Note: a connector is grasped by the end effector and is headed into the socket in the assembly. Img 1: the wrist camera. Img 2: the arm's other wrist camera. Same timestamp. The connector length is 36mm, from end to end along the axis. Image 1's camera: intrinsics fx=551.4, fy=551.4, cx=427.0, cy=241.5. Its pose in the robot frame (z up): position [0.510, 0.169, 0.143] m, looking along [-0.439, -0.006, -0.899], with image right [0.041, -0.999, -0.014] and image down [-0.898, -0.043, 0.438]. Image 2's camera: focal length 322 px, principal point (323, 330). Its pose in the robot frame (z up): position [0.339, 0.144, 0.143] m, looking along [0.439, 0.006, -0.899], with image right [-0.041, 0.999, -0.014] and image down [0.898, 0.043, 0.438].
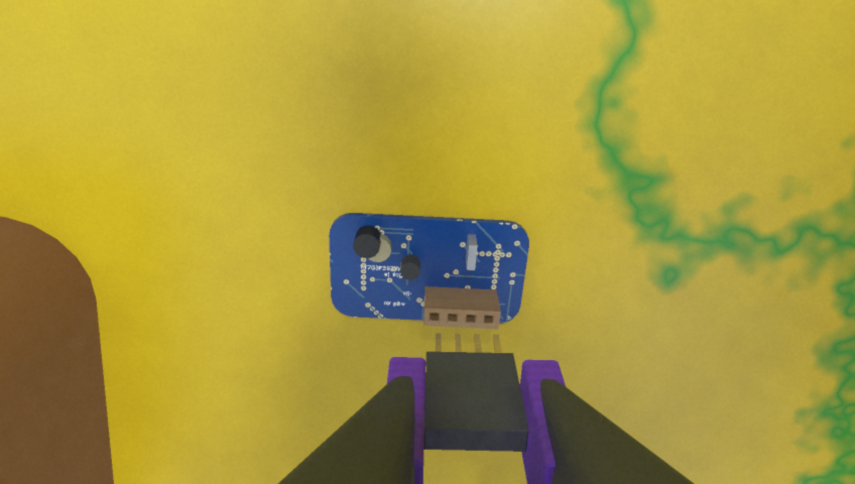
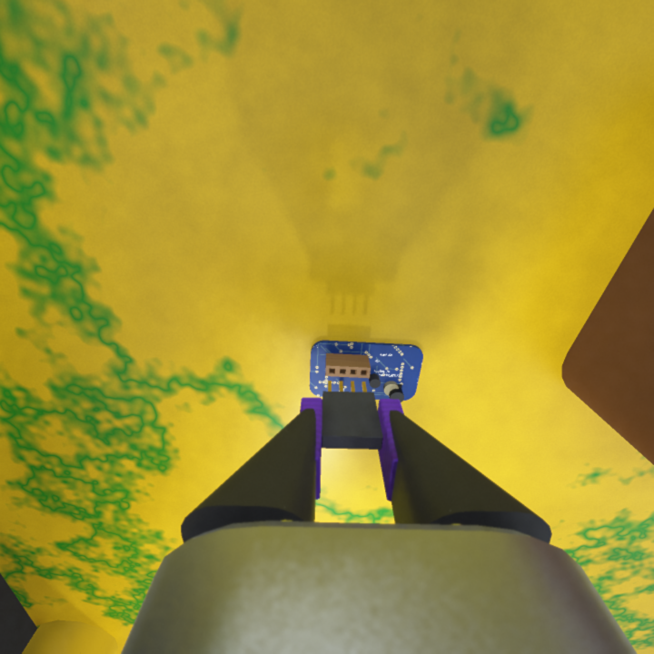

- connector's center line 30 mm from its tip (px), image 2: (350, 430)
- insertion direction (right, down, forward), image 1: [0.01, -0.44, 0.90]
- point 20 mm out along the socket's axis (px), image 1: (465, 364)
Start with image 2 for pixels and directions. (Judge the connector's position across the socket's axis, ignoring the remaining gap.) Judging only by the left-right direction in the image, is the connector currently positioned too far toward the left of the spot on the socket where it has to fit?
Yes
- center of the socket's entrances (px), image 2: (347, 371)
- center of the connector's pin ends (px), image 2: (346, 382)
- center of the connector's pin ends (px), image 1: (466, 336)
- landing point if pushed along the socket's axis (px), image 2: (345, 372)
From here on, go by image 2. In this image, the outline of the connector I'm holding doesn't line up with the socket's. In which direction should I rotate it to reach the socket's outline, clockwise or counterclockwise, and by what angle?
Clockwise, 2°.
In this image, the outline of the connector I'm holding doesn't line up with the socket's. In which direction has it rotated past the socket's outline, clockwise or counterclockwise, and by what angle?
Counterclockwise, 2°.
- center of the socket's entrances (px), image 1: (461, 318)
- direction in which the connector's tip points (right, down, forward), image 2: [0.01, -0.44, 0.90]
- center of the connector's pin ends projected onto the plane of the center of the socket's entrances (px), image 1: (465, 318)
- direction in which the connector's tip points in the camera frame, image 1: [0.01, -0.44, 0.90]
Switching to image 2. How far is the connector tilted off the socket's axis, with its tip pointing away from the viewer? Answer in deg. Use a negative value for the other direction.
0
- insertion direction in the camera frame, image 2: [0.01, -0.44, 0.90]
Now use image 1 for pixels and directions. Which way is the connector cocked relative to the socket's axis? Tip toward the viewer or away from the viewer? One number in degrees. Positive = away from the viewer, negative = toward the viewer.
0
